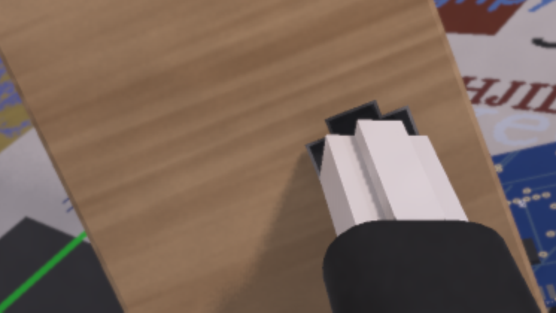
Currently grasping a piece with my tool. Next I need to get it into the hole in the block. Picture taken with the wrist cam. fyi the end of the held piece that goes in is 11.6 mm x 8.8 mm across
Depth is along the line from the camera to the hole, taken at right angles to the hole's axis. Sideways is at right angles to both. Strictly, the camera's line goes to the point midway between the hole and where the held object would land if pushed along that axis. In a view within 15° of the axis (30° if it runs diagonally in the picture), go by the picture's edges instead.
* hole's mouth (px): (367, 153)
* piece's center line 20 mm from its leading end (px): (428, 299)
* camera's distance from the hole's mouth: 11.6 cm
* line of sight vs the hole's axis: 32°
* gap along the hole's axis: 3.1 mm
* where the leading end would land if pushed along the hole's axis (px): (364, 143)
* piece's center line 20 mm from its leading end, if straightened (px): (435, 260)
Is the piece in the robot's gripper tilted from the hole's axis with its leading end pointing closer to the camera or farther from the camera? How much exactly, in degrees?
closer, 11°
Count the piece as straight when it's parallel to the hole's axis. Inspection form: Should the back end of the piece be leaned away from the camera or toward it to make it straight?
The back end should be leaned 11° toward the camera.
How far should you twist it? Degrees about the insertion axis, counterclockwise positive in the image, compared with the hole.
+23
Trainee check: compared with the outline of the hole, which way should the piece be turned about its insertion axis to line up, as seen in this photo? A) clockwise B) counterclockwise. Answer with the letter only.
B
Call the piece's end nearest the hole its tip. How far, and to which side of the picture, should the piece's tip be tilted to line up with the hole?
7° to the left
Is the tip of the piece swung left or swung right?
It's swung right.
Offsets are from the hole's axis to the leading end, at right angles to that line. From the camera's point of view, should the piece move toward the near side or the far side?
Toward the far side.
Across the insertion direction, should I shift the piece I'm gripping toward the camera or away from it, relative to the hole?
I should shift it away from the camera.
